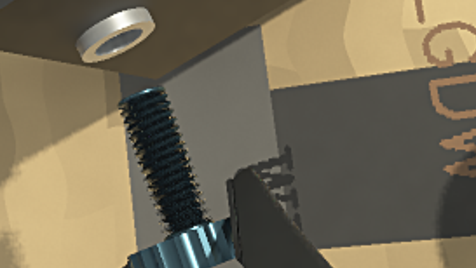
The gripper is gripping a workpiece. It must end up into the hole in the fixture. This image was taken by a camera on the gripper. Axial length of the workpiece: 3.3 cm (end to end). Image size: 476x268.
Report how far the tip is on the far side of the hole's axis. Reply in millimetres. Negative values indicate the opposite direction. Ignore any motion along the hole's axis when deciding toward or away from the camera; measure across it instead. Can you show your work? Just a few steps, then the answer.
Tip at (141, 95), hole at (119, 42)
Gap along the axis ≈ 11.9 mm
Pushed straight in, it lands at (113, 41)
Its miss has a component of 3.3 px toward the camera
Scale that way ≈ 1.42 px/mm
Offset = 3.3 / 1.42 = 2.3 mm
Answer: -2.3
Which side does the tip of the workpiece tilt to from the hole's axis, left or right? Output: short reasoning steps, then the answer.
Tip at (141, 95)
30 mm back along its center line: (196, 251)
If it were straight, that would be at (214, 243)
The difference has a component of 20.1 px left
At about 5.63 px/mm, that's 20.1 / 5.63 = 3.6 mm
Its tail end leans asin(3.6 / 30) = 7° that way, so its tip points right
Answer: Right
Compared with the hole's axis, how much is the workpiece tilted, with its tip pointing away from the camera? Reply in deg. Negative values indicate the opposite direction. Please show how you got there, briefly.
If it were straight, the workpiece would be seen about 78° from end-on
It's seen about 80° from end-on
Its tail end leans 80 - 78 = 2° away from the camera, so its tip points toward the camera
Answer: -2
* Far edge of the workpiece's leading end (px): (143, 99)
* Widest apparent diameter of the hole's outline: 53 px
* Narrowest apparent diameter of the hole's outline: 14 px
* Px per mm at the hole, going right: 5.1
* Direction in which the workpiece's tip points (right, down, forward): [-0.34, -0.90, 0.27]
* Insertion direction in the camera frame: [-0.45, -0.84, 0.30]
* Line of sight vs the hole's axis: 74°
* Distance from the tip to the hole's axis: 2.5 mm
